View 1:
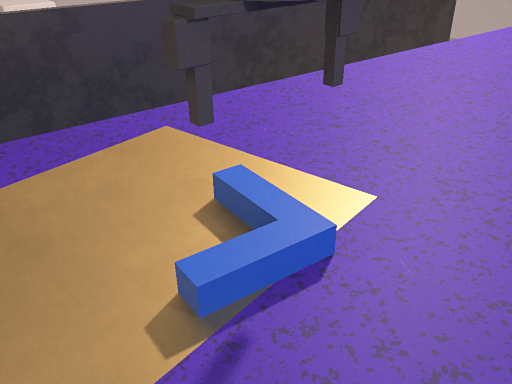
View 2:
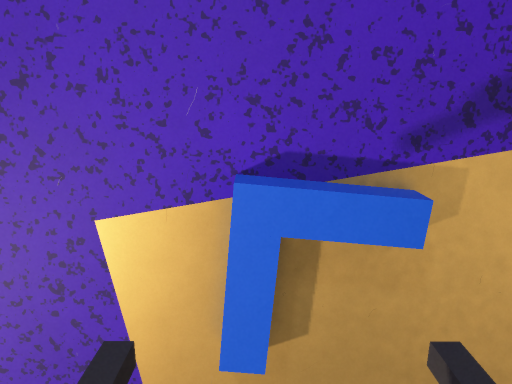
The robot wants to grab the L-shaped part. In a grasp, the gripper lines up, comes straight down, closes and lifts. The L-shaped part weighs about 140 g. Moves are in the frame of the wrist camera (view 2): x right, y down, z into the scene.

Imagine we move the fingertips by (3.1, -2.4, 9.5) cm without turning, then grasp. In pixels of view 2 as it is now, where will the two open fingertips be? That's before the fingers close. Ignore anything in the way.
(237, 245) and (405, 246)

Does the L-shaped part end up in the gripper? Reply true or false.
false

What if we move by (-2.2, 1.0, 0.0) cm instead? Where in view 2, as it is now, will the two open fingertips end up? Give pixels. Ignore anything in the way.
(73, 380) and (366, 380)
